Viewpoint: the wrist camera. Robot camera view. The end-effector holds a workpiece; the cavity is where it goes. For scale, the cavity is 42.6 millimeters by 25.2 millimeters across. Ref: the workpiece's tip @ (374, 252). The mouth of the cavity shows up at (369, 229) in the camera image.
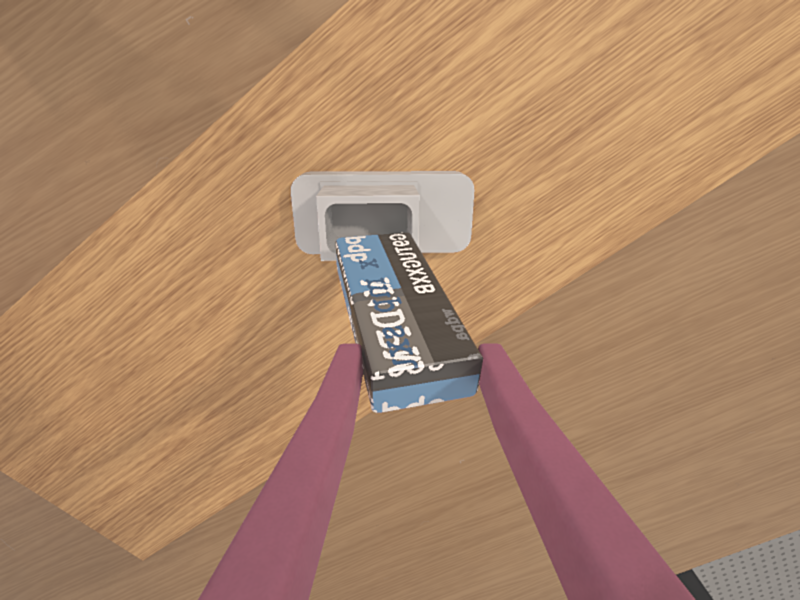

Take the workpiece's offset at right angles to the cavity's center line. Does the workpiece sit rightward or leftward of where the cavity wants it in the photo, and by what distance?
Rightward, 2 mm

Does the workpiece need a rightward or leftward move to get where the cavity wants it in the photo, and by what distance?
Leftward, 2 mm

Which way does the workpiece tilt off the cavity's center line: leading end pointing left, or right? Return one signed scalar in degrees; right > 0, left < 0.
-11

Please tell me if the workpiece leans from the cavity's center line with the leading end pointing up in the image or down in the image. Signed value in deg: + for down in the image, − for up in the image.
-12
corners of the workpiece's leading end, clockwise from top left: (336, 238), (410, 232), (408, 264), (338, 271)
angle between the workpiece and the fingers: 21°

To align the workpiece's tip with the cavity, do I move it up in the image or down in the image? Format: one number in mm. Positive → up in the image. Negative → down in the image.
+7

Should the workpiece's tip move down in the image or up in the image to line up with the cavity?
up
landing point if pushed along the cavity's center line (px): (374, 243)

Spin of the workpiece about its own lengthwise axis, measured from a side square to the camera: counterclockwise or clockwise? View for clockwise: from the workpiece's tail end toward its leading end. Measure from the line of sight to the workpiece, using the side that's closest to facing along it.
clockwise
